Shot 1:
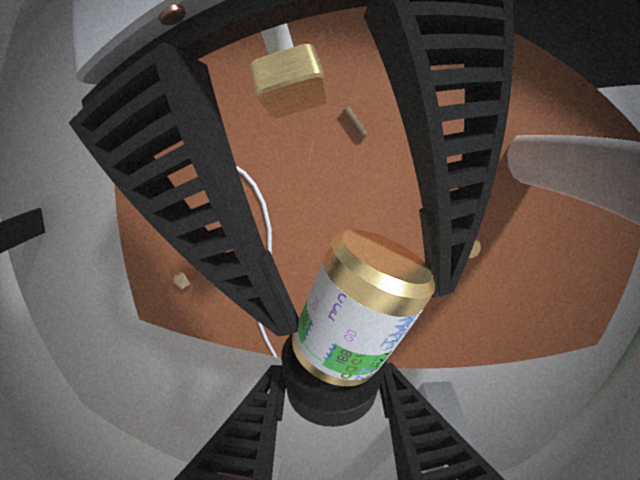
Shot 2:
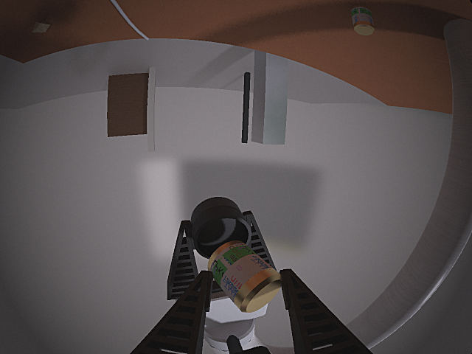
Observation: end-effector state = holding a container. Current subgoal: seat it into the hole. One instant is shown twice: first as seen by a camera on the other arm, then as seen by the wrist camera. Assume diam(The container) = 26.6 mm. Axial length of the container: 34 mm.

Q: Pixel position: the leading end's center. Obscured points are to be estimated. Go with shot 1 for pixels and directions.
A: [334, 351]
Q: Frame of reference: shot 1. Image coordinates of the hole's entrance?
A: [334, 352]
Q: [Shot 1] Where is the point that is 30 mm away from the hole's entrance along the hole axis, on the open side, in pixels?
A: [338, 277]
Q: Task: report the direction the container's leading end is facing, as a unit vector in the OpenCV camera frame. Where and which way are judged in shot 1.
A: [-0.32, 0.86, 0.40]
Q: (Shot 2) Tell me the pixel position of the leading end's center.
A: [225, 256]
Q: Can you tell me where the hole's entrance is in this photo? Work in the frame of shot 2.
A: [223, 240]
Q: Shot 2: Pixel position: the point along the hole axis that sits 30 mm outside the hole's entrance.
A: [237, 278]
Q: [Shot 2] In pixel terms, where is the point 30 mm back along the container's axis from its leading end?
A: [259, 291]
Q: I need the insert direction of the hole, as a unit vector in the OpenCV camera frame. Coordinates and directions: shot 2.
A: [-0.26, -0.36, 0.89]
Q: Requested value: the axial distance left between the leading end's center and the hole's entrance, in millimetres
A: 7.9 mm
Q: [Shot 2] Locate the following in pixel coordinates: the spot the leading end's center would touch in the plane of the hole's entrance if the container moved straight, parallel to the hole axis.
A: [222, 248]
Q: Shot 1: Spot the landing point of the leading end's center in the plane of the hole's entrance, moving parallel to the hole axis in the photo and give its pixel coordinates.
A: [333, 367]
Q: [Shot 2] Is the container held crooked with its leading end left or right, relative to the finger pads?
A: left
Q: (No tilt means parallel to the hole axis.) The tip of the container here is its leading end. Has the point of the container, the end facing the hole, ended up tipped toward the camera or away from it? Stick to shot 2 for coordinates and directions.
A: Toward the camera
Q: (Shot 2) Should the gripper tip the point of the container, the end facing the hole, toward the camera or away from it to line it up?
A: Away from it
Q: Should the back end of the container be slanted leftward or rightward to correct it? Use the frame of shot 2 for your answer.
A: It should be slanted leftward.
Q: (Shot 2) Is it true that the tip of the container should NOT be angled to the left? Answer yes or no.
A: yes
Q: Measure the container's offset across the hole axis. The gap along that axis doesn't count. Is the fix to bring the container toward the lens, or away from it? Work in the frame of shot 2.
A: Toward the lens, 6.3 mm.
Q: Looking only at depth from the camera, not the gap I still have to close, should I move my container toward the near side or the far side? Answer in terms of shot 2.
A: Toward the near side.
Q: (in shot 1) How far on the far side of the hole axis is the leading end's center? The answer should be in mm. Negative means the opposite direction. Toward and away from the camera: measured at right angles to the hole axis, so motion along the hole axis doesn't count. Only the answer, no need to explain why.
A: -6.6
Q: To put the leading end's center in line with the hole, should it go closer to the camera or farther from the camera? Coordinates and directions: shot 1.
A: farther
